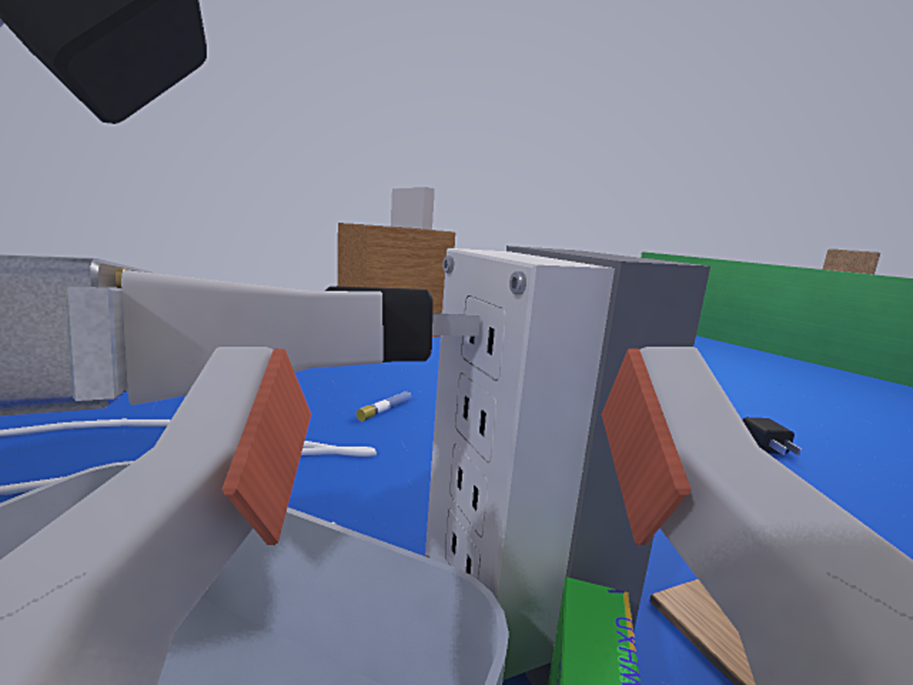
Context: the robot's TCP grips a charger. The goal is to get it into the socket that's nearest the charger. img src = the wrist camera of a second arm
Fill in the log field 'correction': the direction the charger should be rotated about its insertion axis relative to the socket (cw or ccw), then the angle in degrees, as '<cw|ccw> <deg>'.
cw 9
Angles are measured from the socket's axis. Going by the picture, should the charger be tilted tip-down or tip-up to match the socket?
tip-up
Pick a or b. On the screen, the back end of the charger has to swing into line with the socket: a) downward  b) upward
a
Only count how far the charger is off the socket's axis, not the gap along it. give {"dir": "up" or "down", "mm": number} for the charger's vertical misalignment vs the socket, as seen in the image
{"dir": "up", "mm": 3.8}
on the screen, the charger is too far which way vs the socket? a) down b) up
b
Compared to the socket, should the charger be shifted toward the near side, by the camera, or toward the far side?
Toward the near side, 4.4 mm.
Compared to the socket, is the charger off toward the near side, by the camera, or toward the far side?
Toward the far side, 4.4 mm.
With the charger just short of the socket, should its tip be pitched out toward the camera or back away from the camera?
Back away from the camera
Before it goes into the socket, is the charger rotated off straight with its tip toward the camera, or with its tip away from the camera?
It's rotated with its tip toward the camera.
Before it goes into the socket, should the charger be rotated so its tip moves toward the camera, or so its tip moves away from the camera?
It should be rotated so its tip moves away from the camera.
